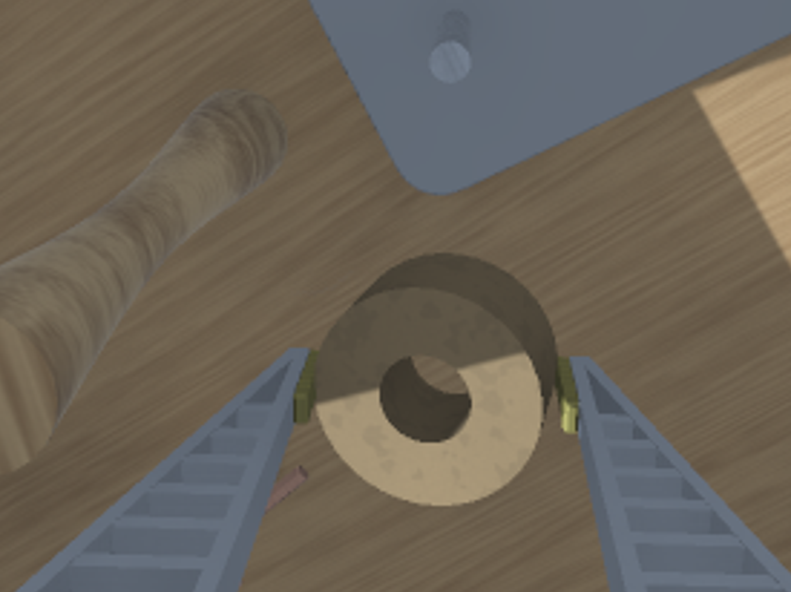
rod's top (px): (450, 62)
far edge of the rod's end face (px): (448, 82)
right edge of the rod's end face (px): (470, 63)
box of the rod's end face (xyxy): [429, 41, 470, 82]
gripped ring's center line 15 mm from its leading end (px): (426, 396)
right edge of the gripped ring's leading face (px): (557, 370)
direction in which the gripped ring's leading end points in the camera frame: [0.24, -0.25, 0.94]
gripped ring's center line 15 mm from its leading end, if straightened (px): (450, 399)
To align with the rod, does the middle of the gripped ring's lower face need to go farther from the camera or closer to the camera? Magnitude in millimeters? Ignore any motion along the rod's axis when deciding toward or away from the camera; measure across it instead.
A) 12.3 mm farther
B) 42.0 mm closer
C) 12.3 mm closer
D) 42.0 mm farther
B
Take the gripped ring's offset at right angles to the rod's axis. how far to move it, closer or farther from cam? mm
closer, 42.0 mm
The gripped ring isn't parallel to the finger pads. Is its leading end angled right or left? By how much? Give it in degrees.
right, 12°
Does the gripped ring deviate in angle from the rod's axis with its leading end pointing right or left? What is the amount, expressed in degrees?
right, 12°
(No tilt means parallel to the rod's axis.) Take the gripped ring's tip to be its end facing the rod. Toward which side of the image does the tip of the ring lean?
Right
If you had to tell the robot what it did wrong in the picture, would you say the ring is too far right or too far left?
I'd say it's too far right.
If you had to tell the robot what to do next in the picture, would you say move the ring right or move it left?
I'd say move it left.
